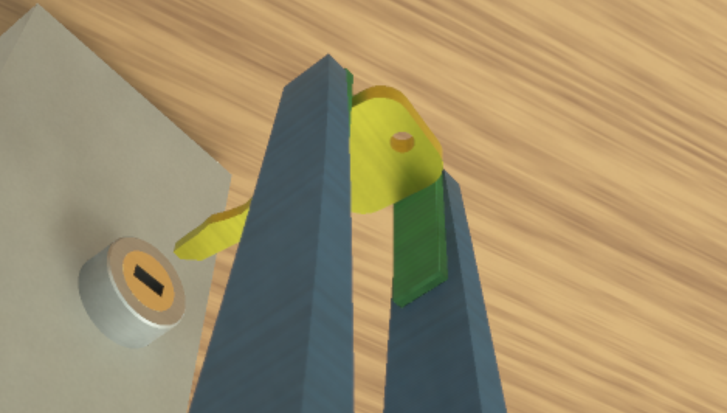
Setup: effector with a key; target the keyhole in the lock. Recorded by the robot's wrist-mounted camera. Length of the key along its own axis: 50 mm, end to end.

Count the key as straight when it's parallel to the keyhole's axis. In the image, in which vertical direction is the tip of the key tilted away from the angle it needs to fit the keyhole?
Up

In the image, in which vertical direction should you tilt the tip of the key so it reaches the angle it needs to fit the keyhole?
Down

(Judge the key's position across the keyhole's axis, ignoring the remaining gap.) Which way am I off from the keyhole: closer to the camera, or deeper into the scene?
Closer to the camera.

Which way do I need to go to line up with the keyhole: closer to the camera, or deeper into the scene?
Deeper into the scene.

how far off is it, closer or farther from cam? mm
closer, 5 mm

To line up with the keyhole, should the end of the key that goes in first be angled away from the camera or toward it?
away
